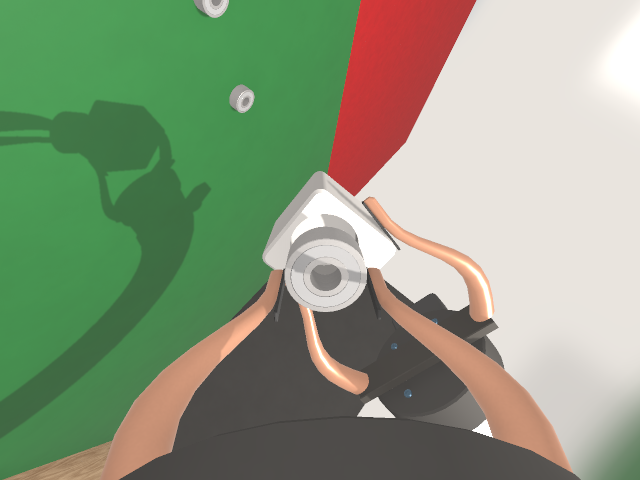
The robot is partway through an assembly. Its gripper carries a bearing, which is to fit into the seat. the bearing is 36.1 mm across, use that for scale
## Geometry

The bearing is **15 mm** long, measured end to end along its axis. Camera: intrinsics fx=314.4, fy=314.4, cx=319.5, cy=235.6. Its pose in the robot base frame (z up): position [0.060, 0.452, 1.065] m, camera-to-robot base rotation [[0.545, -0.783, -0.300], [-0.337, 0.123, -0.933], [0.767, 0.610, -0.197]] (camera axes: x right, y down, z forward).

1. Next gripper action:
It's lined up and straight, so push it straight in.
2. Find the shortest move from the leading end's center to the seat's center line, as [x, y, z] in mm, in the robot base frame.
[0.1, 0.0, 0.0]
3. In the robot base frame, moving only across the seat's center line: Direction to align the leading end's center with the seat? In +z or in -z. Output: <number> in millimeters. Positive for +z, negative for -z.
0
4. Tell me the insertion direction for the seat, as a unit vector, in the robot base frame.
[0.00, -0.91, -0.41]
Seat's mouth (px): [324, 247]
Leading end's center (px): [325, 262]
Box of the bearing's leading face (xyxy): [287, 226, 362, 294]
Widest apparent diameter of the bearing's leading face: 75 px
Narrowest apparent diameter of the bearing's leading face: 67 px
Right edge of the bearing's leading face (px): [362, 260]
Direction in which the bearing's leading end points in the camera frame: [-0.01, -0.36, 0.93]
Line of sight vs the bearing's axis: 26°
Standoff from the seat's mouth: 18 mm
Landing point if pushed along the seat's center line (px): [324, 247]
